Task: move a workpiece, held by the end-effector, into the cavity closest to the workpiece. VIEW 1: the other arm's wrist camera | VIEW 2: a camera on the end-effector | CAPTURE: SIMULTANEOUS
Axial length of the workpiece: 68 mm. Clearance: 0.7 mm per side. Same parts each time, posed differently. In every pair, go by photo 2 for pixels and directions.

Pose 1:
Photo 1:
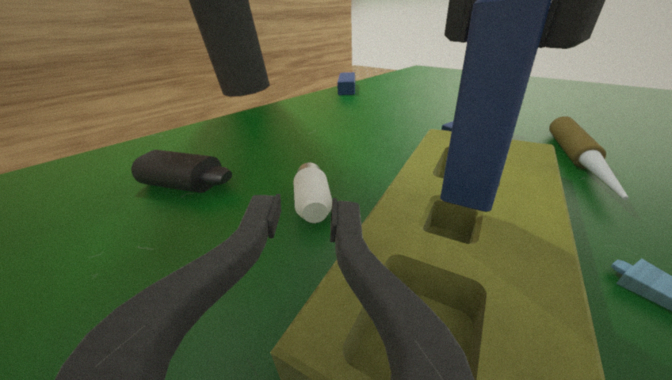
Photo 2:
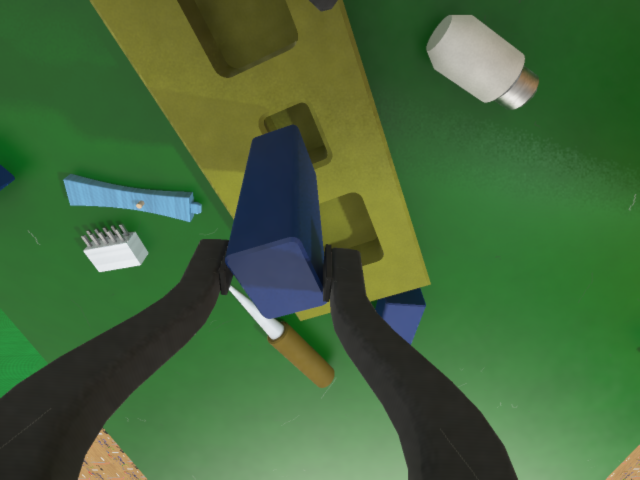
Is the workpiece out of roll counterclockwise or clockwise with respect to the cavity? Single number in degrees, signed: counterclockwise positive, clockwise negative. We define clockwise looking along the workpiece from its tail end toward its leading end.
-4
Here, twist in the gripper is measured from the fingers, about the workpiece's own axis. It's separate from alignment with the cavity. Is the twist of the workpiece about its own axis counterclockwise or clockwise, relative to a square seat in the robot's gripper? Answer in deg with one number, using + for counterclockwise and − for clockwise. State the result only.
23
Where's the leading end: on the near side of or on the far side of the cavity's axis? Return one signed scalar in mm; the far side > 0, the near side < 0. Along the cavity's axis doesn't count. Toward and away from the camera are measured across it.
3.2
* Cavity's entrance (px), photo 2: [296, 140]
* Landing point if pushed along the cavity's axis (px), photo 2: [287, 146]
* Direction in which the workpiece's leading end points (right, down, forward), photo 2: [-0.06, -0.62, 0.78]

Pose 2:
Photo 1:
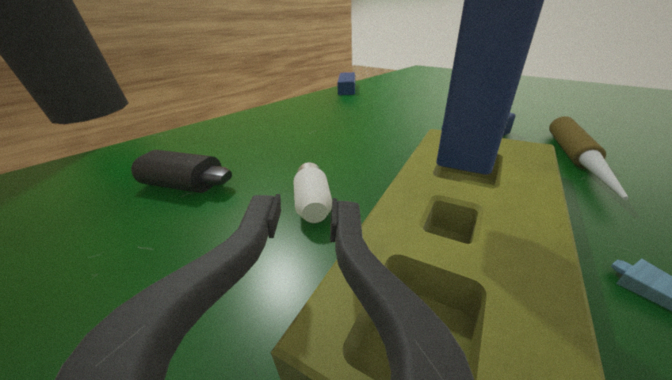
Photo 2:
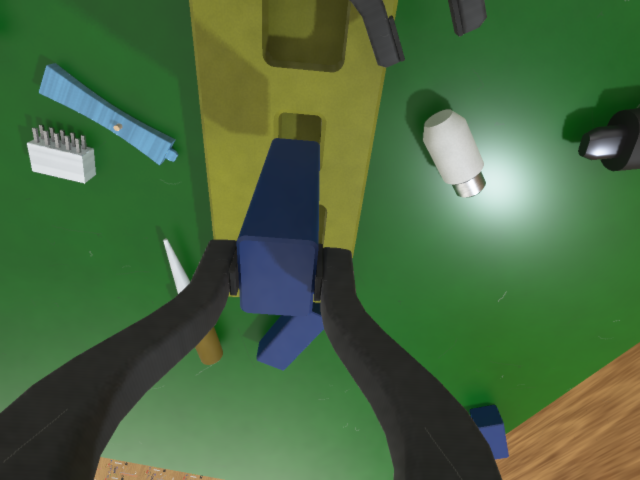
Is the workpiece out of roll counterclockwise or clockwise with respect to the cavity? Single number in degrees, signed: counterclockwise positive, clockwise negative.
0
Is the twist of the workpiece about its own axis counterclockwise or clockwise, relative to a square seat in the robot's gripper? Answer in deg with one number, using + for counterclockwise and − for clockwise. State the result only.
0
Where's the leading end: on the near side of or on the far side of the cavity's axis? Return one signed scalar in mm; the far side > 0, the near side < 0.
0.0
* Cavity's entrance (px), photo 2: [298, 143]
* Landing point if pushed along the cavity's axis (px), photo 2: [298, 143]
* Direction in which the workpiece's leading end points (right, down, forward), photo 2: [0.01, -0.56, 0.83]

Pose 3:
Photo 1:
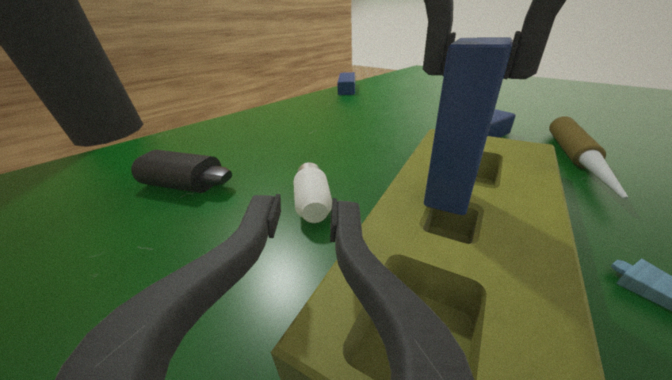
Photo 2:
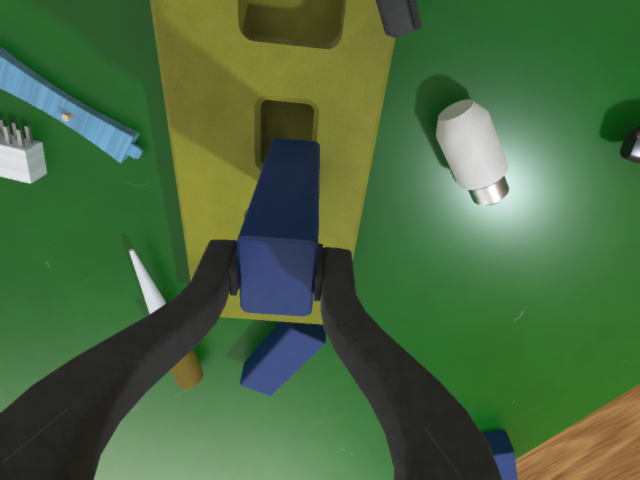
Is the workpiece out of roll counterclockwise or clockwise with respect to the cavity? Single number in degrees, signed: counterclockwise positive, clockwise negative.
1
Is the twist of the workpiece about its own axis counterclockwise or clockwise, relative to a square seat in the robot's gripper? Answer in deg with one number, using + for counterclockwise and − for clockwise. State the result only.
0
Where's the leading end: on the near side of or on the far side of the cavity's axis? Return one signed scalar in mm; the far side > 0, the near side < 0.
11.0
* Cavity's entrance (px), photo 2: [285, 138]
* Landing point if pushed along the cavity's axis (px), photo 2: [295, 167]
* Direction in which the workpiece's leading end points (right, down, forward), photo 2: [0.01, -0.56, 0.83]
